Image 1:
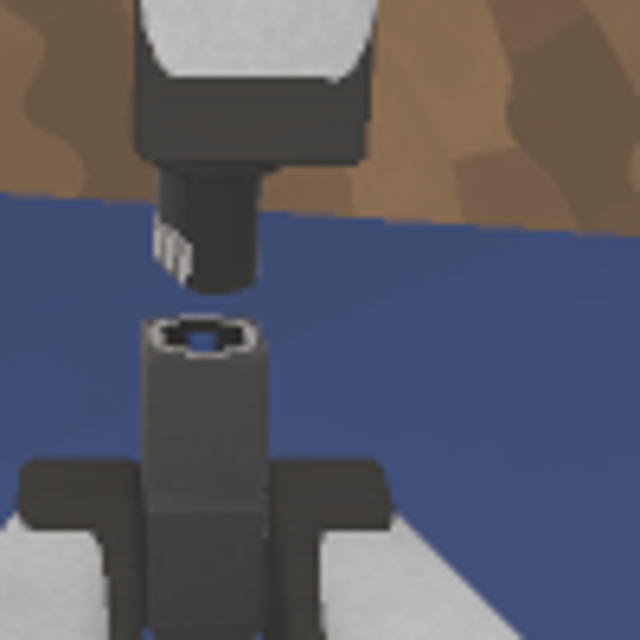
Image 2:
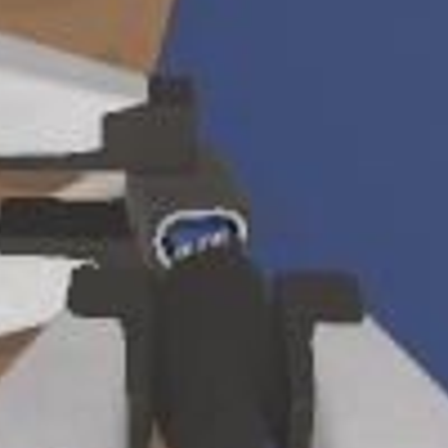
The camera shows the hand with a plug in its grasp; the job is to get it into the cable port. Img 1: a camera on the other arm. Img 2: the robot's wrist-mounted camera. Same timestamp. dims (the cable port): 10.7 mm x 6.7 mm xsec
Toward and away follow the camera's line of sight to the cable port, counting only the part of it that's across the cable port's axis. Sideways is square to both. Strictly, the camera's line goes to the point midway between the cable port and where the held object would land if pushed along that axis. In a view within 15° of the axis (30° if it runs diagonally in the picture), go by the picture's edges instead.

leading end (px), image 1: (205, 270)
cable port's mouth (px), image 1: (203, 335)
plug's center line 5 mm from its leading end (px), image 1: (207, 212)
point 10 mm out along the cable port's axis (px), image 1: (204, 213)
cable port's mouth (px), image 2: (201, 239)
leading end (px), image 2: (209, 257)
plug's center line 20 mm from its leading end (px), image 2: (213, 334)
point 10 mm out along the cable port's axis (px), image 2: (217, 272)
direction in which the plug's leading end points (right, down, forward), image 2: [0.00, -0.32, 0.95]
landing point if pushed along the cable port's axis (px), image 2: (201, 240)
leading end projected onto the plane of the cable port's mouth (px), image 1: (205, 335)

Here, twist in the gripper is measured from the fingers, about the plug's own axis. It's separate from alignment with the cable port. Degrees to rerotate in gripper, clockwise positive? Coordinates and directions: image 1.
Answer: +22°

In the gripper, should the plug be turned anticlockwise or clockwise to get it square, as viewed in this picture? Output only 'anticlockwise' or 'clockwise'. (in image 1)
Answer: clockwise

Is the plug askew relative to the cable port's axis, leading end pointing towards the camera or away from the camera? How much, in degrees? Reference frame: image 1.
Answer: 11° away

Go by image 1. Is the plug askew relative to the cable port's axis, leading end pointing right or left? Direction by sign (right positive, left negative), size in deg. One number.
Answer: -1

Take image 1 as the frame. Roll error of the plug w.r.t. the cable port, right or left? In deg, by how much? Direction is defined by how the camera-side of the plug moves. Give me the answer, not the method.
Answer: 22° right

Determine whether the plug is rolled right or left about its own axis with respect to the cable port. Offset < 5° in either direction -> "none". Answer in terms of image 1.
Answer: right
